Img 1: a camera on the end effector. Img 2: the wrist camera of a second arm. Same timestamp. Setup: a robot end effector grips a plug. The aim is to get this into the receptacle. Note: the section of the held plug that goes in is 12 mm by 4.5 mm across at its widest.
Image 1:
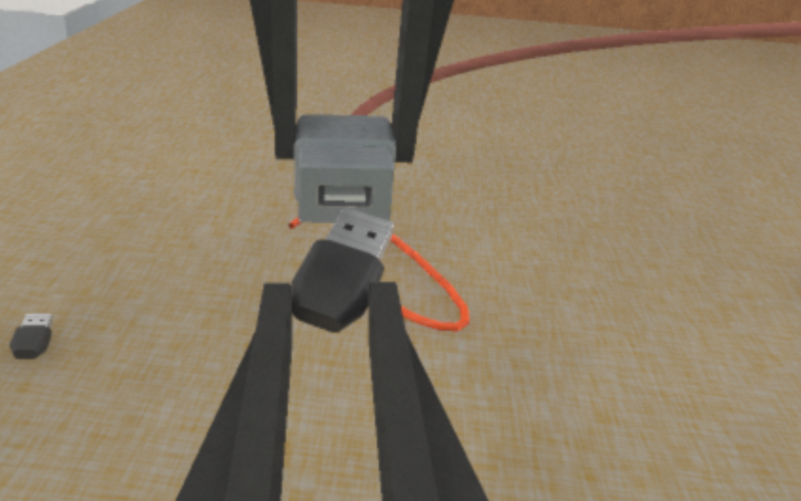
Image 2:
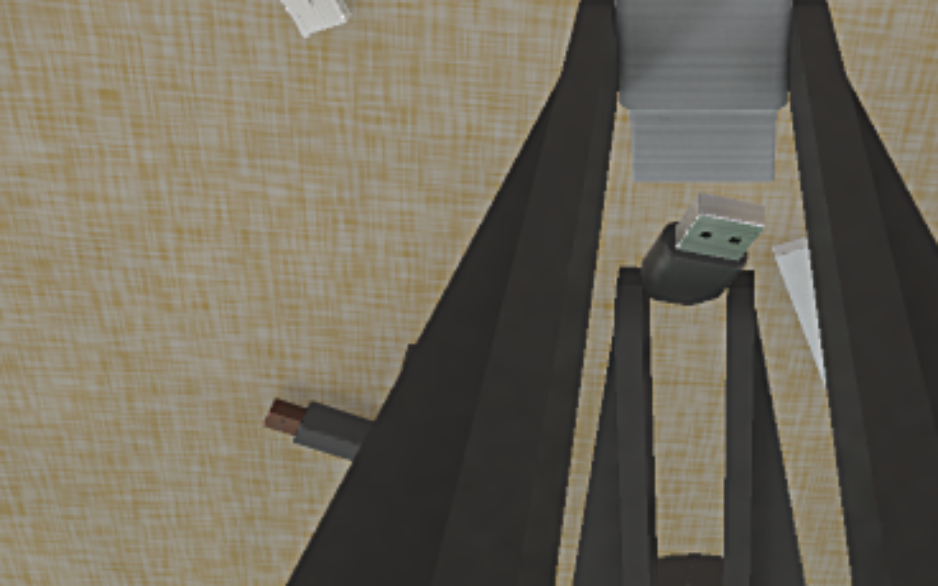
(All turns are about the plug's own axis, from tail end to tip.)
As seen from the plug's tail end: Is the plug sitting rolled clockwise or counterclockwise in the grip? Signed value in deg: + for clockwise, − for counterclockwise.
+3
